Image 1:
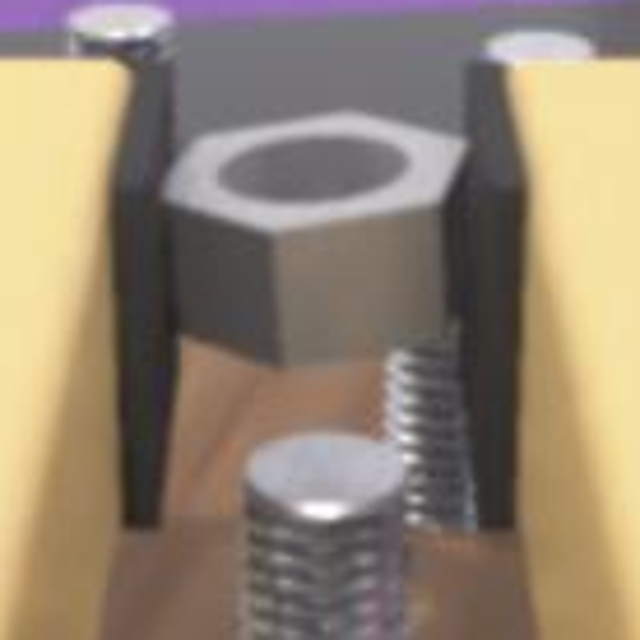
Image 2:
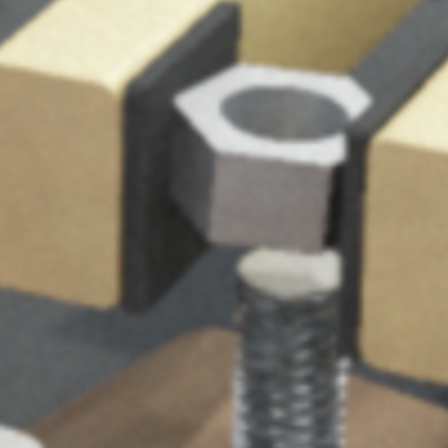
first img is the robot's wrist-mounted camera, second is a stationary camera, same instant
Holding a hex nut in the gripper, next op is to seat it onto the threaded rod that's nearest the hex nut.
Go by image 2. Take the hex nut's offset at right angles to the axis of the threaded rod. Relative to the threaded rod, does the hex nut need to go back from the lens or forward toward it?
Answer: Back from the lens, 5 mm.

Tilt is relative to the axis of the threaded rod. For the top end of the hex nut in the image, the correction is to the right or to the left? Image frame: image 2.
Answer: left

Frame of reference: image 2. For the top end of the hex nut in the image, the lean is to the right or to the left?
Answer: right
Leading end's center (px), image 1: (323, 306)
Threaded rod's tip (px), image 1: (326, 469)
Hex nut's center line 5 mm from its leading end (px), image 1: (317, 225)
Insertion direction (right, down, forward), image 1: [0.00, 0.92, 0.39]
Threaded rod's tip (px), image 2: (293, 268)
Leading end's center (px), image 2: (275, 206)
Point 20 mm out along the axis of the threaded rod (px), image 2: (300, 49)
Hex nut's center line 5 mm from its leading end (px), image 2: (281, 152)
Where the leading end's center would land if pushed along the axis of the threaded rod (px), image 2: (272, 293)
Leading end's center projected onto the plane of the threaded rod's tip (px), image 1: (323, 430)

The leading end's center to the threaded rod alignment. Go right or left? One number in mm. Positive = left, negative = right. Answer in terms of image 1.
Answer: 0
